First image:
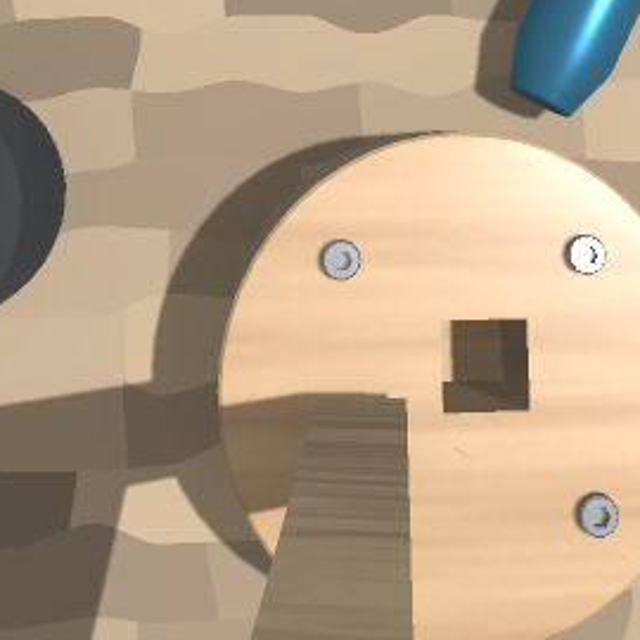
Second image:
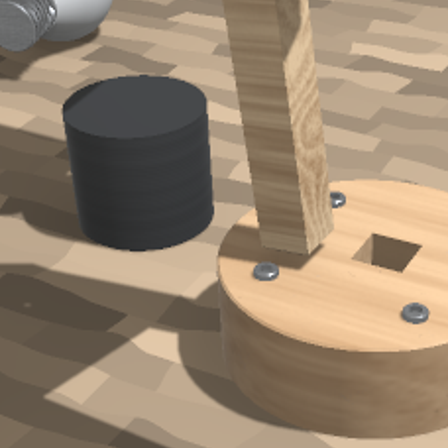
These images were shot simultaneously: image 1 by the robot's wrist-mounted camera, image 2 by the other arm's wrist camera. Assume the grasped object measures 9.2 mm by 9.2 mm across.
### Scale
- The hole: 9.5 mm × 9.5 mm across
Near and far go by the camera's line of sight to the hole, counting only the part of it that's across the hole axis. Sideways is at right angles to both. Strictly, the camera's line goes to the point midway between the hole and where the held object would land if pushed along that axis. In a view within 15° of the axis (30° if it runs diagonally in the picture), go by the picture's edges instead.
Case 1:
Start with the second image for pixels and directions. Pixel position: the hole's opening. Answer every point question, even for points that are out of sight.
(386, 252)

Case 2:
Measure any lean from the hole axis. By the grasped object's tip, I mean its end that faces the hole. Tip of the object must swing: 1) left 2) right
1

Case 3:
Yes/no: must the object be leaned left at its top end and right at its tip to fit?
no

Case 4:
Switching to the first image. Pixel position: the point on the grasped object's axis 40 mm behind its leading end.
(342, 619)

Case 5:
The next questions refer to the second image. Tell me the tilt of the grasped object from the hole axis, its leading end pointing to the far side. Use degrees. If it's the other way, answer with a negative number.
-2

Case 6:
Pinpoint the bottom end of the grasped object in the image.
(298, 240)

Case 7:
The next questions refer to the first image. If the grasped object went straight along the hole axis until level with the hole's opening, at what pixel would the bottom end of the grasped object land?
(359, 436)

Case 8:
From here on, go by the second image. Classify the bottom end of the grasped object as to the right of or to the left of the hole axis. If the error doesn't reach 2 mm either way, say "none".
Left

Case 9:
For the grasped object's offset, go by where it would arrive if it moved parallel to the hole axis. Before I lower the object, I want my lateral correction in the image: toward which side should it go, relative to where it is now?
The right.

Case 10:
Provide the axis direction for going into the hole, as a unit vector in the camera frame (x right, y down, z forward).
[0.01, 0.79, 0.61]

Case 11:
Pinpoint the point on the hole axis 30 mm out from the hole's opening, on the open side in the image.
(394, 90)

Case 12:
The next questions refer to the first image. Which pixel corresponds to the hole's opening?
(485, 365)

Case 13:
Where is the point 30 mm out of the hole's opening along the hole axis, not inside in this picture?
(557, 445)

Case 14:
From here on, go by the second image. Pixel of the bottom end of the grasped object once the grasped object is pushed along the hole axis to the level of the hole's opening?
(298, 252)

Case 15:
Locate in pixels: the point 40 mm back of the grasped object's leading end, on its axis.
(267, 11)

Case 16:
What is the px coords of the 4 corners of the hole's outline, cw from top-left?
(372, 232), (422, 245), (401, 272), (350, 259)

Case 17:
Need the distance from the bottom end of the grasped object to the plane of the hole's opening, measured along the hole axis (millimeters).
2.4 mm

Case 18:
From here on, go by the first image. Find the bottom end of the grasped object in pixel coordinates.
(361, 442)
